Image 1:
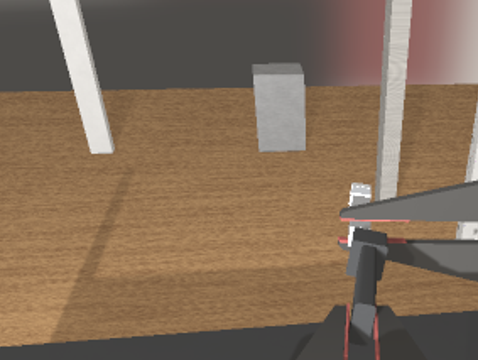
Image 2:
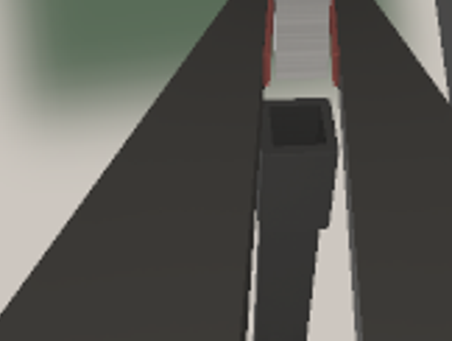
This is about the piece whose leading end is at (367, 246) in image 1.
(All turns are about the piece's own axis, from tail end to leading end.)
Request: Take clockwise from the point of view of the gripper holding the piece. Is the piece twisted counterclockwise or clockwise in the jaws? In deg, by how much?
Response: 11° clockwise

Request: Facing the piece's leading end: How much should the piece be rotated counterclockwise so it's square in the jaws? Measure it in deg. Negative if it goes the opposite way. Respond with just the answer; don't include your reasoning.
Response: -11
